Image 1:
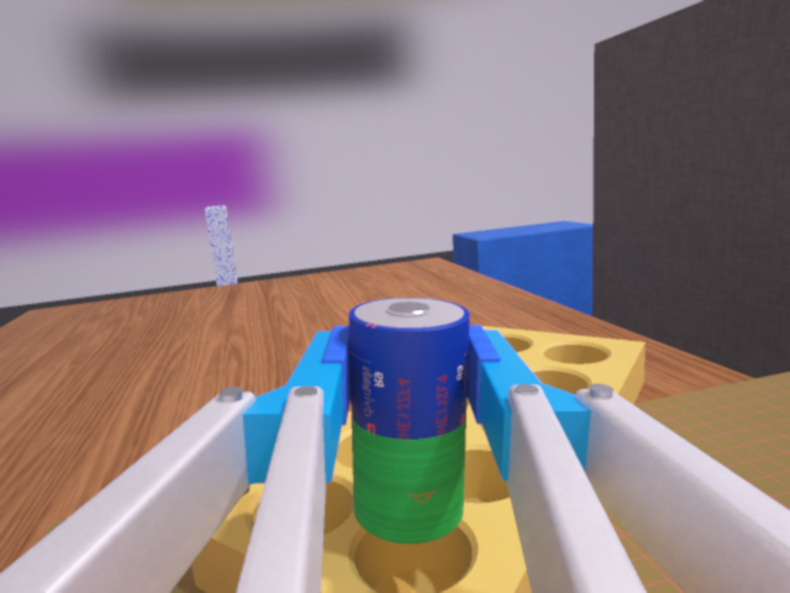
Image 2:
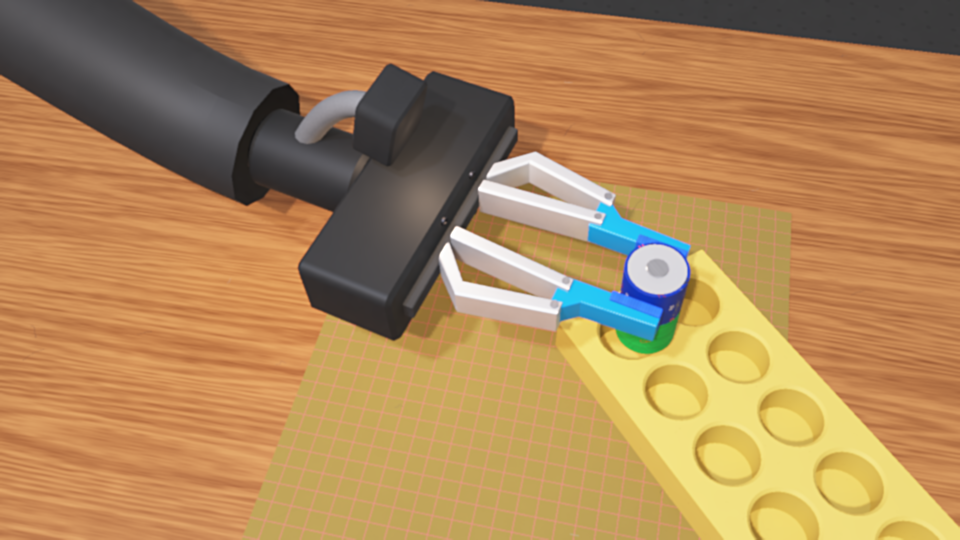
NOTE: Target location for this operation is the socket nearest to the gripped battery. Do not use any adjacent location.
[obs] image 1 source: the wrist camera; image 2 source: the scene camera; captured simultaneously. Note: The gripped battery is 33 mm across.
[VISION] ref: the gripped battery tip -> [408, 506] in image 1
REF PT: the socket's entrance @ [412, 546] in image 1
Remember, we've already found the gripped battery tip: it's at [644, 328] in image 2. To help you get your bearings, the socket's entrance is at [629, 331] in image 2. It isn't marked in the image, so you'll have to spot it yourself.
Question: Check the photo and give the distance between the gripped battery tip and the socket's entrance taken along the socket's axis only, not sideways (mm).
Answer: 7.8 mm

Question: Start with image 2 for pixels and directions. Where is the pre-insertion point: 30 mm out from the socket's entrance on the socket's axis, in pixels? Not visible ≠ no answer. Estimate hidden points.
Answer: [636, 301]

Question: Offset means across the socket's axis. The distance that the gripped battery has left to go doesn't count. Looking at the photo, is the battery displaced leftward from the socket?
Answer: No

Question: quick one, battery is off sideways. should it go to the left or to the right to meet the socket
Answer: to the left

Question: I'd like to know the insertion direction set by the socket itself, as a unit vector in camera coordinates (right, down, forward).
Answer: [0.00, 0.60, 0.80]

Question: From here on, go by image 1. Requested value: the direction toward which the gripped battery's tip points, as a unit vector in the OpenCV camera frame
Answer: [0.00, 0.97, 0.24]

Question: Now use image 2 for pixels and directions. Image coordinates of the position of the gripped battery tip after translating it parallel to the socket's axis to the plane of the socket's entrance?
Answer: [642, 336]

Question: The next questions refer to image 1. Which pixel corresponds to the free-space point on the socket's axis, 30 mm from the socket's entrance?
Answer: [404, 453]

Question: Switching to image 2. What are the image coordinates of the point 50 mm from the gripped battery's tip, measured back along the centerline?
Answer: [654, 280]

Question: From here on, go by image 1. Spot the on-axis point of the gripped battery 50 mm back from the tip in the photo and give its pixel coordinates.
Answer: [409, 349]

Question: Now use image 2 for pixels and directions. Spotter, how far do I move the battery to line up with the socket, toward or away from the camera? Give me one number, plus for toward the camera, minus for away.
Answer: -0.8 mm

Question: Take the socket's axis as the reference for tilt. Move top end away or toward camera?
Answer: away

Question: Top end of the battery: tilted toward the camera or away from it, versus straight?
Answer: Toward

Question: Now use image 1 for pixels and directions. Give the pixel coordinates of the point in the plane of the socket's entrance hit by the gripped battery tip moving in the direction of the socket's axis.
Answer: [410, 529]
